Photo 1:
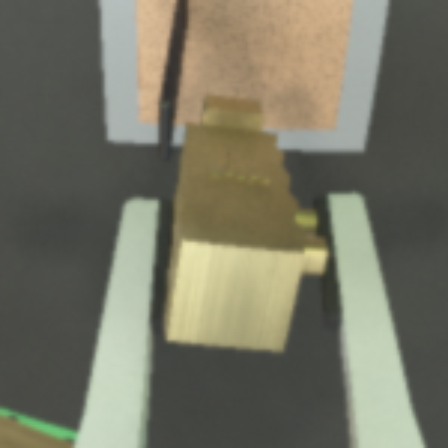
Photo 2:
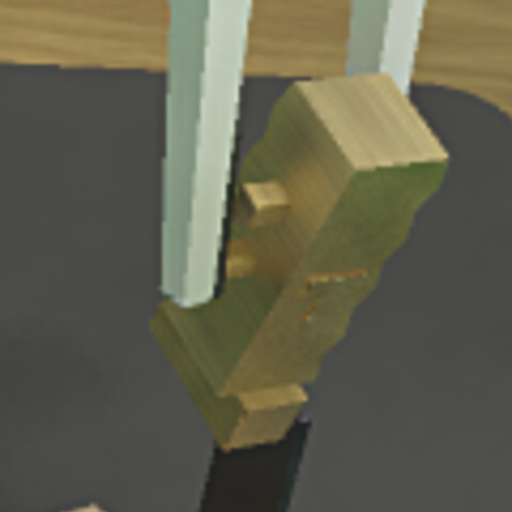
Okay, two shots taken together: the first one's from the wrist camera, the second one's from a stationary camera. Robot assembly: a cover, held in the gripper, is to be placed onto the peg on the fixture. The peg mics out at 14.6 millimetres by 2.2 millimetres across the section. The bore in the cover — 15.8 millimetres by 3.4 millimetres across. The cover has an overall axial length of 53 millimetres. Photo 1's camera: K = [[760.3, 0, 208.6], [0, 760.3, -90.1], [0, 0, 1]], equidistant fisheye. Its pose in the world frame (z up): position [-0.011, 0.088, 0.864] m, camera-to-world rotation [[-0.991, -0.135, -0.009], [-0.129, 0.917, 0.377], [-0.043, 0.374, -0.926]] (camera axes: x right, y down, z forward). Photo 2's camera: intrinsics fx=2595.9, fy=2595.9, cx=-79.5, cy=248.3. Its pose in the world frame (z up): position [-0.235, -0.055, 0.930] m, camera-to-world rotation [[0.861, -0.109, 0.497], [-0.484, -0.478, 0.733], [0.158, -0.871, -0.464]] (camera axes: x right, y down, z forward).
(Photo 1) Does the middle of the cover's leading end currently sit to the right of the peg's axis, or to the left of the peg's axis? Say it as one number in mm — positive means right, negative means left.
11.9
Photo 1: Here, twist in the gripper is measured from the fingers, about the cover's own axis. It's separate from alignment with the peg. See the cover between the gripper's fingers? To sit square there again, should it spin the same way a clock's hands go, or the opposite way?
It should spin the opposite way to a clock's hands, by 10°.
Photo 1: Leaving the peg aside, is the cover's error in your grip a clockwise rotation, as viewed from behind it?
Yes
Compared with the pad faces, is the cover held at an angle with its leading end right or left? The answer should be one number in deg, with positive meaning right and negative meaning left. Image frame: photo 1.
-2
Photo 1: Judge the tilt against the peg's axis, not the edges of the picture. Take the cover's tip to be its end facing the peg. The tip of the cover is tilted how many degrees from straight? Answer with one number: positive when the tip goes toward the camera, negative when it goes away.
-19°
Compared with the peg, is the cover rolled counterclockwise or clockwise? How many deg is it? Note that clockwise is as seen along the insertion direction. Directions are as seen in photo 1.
6° clockwise
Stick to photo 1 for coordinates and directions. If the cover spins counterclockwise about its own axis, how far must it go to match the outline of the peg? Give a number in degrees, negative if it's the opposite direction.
6
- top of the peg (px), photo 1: (164, 134)
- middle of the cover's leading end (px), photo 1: (224, 153)
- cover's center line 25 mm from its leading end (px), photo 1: (228, 208)
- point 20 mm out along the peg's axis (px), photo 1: (153, 205)
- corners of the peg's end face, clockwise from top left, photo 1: (161, 107), (166, 107), (167, 160), (161, 160)
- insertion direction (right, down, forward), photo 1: [0.04, -0.37, 0.93]
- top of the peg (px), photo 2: (273, 392)
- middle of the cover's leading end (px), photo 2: (213, 382)
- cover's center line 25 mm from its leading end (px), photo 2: (285, 264)
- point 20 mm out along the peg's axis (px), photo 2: (304, 271)
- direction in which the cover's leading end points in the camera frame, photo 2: [-0.30, 0.67, 0.68]
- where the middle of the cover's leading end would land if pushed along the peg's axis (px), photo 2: (208, 405)
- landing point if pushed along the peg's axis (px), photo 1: (224, 140)
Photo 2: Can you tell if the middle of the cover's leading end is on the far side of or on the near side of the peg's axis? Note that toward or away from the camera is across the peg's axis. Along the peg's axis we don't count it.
near side
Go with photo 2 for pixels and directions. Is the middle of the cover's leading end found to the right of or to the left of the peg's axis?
left
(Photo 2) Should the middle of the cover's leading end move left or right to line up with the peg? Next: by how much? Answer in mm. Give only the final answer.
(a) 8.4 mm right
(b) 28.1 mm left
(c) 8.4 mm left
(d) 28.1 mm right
a
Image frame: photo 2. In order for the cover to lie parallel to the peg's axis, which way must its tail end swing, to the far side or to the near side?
far side
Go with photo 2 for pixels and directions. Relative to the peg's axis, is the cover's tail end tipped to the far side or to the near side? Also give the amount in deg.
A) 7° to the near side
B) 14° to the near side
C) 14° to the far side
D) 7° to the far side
B
